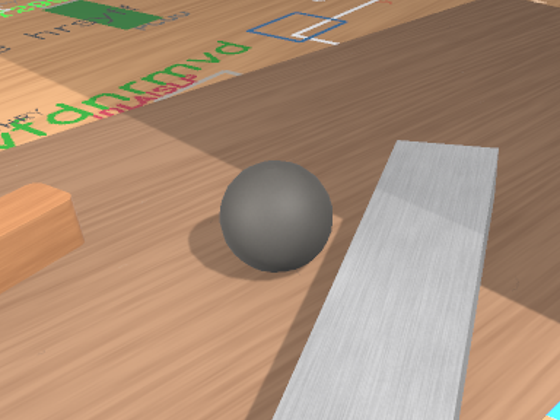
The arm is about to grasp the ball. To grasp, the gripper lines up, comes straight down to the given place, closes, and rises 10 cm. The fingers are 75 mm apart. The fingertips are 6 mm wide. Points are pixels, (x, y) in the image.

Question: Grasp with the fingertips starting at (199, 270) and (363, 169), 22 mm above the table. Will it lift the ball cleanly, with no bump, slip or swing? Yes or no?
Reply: Yes
